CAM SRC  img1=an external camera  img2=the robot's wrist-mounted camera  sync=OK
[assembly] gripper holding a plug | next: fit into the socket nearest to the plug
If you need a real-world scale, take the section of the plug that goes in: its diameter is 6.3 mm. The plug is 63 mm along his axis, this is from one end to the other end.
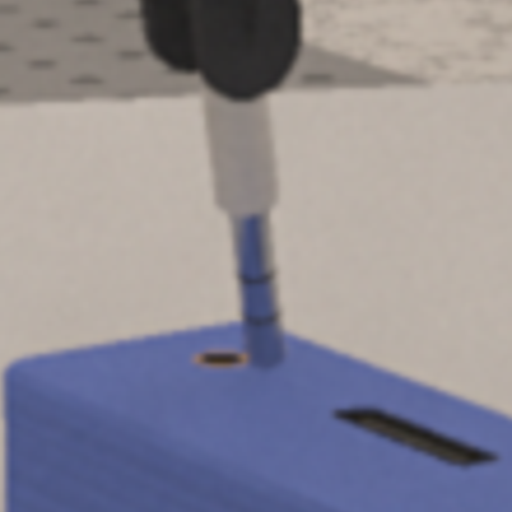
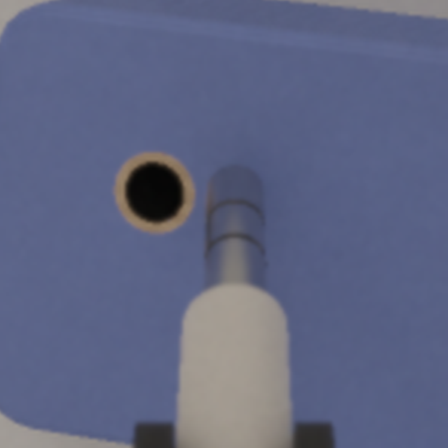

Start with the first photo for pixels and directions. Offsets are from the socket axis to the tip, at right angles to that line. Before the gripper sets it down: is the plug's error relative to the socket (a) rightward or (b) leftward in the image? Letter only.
a
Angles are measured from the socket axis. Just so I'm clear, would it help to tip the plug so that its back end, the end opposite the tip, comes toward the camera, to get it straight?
No
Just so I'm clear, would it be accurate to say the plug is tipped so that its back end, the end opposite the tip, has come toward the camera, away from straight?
Yes
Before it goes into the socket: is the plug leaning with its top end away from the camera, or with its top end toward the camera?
toward
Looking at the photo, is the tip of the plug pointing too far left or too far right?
It's pointing too far right.
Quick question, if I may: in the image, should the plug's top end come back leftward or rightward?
It should come back 5° rightward.
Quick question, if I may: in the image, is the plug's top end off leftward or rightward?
It is off 5° leftward.
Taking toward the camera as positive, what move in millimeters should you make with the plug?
-6.7 mm
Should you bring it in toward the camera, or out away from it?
Out away from it
